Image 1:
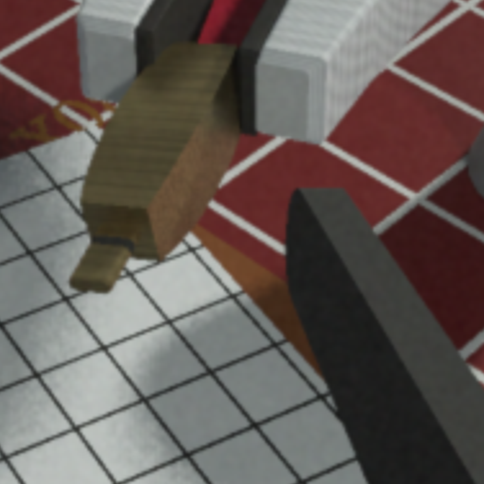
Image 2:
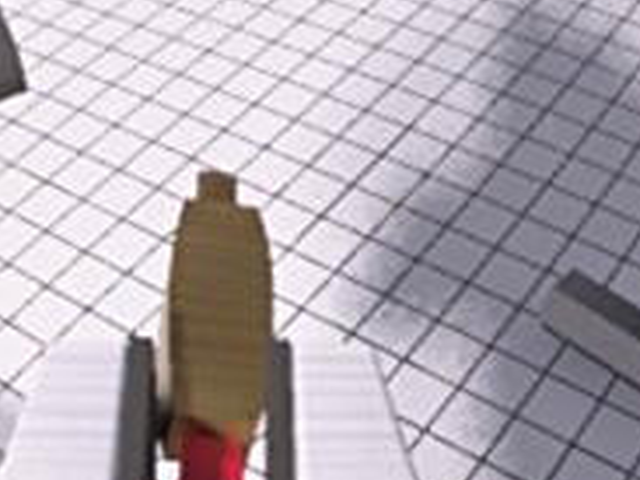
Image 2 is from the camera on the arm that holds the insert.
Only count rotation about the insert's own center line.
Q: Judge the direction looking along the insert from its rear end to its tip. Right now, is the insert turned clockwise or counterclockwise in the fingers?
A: Clockwise
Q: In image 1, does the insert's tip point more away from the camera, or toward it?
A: Toward
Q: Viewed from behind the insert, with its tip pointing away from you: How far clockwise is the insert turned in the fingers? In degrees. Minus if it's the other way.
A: 10
